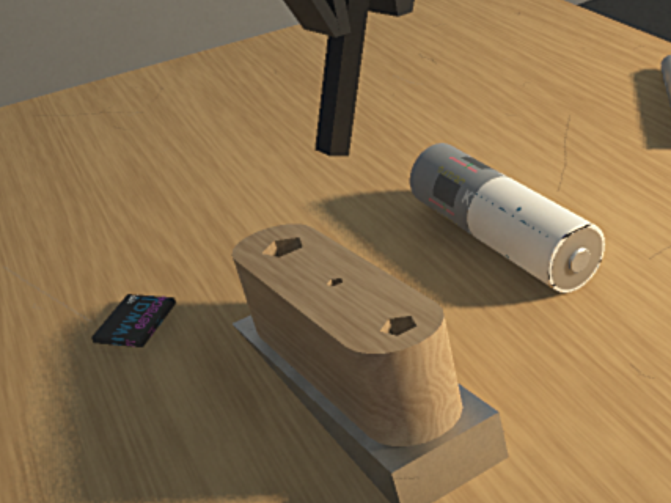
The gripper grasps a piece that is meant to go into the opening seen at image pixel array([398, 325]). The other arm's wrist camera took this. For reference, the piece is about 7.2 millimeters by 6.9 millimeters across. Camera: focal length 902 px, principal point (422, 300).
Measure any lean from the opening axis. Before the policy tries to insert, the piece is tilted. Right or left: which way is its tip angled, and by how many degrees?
Left, 20 degrees

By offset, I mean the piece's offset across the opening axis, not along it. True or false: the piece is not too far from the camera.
False

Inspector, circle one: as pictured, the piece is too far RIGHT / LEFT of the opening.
Left

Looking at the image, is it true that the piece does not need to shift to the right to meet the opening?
No
